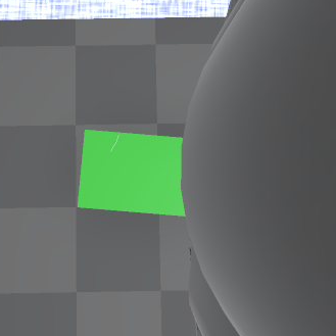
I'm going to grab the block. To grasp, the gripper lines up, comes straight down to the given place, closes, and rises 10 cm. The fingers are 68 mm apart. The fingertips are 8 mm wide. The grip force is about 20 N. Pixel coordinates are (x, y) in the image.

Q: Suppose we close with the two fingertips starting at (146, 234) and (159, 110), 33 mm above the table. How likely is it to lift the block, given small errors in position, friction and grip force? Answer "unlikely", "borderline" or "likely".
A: borderline
